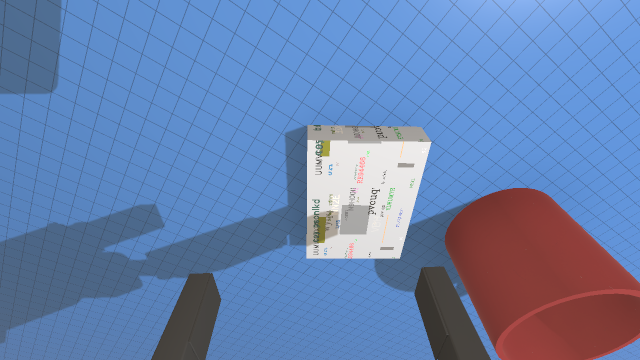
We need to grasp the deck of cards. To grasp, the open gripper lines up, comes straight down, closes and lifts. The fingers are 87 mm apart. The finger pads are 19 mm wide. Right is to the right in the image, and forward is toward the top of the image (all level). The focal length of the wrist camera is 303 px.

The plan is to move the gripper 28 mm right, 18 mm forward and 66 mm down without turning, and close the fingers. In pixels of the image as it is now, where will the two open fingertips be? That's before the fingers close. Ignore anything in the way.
[287, 167] and [437, 163]

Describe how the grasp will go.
It's held firmly, and lifts cleanly.
